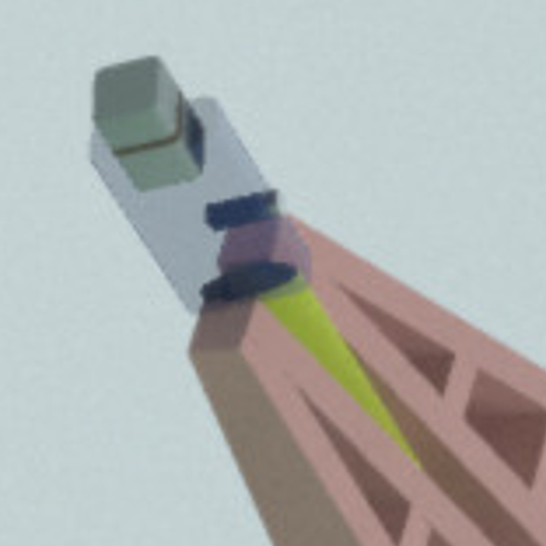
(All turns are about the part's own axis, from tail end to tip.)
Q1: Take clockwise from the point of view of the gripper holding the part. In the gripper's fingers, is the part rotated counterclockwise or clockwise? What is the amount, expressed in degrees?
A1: 15.1 deg clockwise
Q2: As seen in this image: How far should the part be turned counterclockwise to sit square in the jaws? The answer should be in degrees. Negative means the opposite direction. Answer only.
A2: -15.1
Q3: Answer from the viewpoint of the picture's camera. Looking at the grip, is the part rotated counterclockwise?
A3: yes
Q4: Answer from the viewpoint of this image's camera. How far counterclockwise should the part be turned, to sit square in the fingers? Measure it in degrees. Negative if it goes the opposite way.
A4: -15.1
